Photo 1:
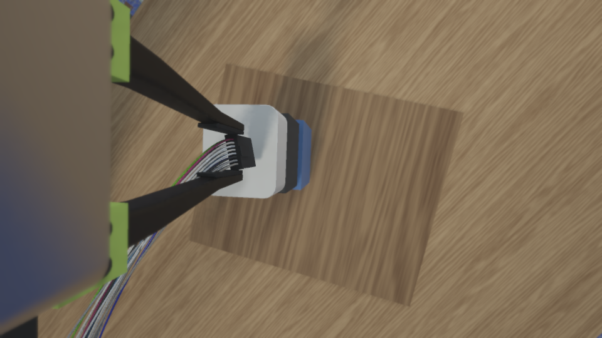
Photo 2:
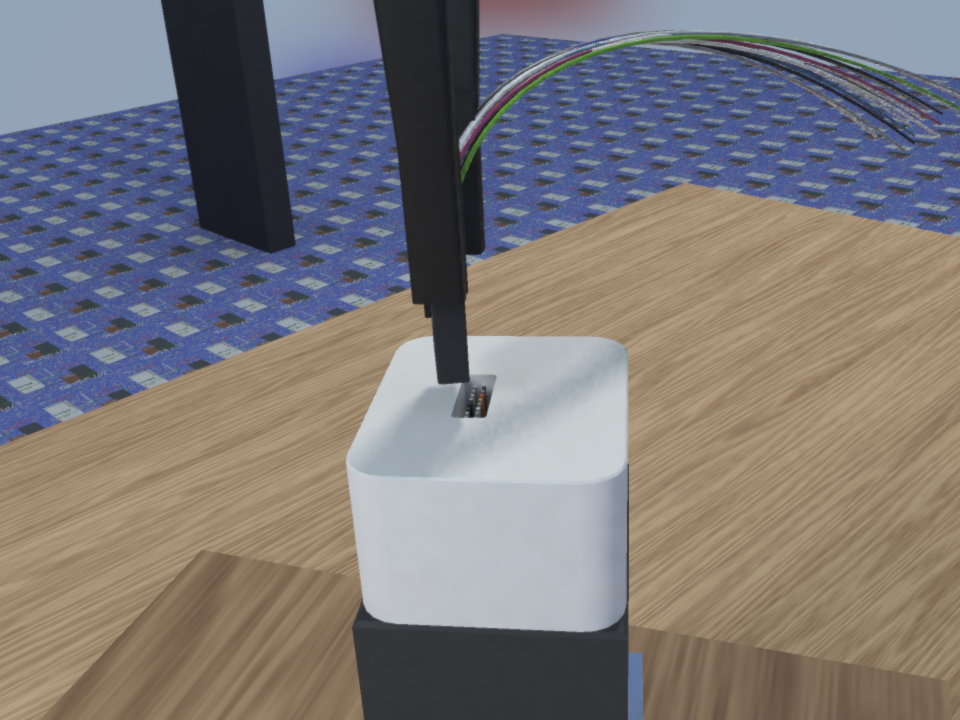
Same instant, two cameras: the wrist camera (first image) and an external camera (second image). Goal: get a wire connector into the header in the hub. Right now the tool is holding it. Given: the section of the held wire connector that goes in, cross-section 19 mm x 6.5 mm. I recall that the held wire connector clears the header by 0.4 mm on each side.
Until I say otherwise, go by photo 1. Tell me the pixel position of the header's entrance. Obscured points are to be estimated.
[246, 153]
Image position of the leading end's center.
[248, 153]
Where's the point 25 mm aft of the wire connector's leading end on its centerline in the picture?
[234, 152]
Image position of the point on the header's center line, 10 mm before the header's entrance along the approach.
[240, 152]
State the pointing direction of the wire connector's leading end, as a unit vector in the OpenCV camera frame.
[0.13, -0.04, 0.99]
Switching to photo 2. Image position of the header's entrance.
[474, 395]
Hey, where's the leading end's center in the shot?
[451, 364]
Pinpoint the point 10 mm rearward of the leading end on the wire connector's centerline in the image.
[448, 319]
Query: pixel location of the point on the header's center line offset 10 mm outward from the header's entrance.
[472, 352]
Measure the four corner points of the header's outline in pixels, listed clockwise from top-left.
[464, 374], [497, 374], [486, 418], [450, 417]
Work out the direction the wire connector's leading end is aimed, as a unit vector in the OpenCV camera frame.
[0.05, 0.90, 0.43]
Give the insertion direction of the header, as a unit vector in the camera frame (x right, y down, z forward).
[0.05, 0.90, 0.43]
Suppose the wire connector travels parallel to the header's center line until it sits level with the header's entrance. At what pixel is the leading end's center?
[453, 394]
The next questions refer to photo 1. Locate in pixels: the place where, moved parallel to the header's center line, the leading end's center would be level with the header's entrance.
[252, 153]
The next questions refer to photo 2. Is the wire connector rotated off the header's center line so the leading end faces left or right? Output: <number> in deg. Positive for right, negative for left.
0
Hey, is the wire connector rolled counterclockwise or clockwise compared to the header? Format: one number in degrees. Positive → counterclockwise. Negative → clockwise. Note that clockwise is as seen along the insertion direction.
12
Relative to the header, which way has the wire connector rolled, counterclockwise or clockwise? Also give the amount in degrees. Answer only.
counterclockwise, 12°
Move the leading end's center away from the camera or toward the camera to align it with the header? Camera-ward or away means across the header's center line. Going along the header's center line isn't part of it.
toward
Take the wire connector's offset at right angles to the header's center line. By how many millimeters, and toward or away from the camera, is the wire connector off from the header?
0.8 mm away from the camera.
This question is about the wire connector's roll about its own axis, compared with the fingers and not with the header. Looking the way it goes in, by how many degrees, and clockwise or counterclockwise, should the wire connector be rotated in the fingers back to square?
It should be rotated 12° clockwise back to square.
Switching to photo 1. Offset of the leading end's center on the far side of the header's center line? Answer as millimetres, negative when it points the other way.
-4.5
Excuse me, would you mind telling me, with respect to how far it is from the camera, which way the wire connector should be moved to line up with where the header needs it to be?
Farther from the camera
